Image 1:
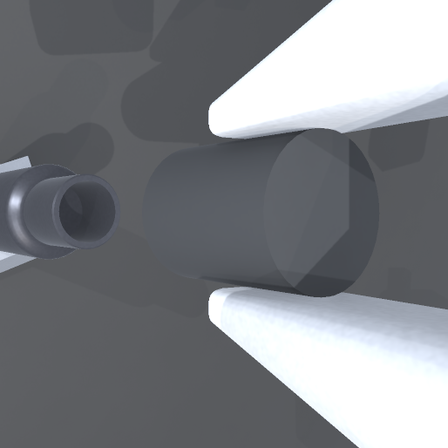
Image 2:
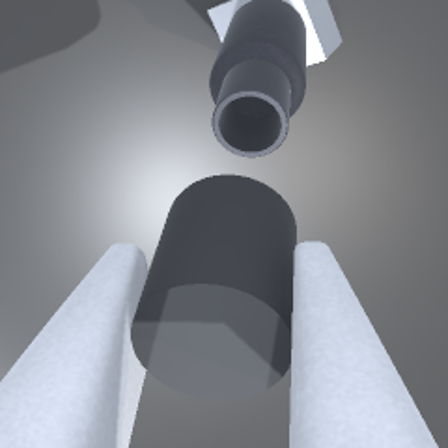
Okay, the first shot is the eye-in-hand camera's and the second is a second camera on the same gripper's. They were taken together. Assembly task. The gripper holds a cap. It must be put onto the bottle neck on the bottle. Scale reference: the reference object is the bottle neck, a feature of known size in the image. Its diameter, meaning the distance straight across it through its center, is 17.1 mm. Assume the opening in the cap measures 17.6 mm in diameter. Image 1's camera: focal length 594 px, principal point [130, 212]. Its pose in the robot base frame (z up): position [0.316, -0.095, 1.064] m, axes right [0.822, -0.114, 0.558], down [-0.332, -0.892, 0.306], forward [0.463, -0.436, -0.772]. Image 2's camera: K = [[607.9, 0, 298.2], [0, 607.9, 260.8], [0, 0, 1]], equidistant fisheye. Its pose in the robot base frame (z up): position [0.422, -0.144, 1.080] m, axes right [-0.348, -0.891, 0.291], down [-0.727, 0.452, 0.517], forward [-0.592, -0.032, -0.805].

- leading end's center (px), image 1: [195, 212]
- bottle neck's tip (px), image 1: [87, 211]
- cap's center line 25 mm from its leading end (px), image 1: [314, 212]
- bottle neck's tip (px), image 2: [250, 124]
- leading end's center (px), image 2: [231, 230]
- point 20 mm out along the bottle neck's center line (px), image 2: [241, 171]
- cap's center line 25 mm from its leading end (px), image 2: [212, 337]
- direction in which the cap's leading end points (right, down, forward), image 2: [0.01, -0.61, 0.80]
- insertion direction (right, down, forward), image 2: [0.01, -0.64, 0.77]
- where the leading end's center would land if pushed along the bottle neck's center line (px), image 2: [250, 121]
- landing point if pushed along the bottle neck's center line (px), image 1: [90, 212]
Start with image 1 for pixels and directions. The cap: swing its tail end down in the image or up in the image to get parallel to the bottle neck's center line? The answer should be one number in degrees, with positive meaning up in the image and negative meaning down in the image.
0
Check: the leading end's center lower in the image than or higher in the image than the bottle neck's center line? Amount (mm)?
lower, 0.2 mm
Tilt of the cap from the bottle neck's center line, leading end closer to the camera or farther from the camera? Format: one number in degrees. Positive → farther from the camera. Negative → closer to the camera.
-2
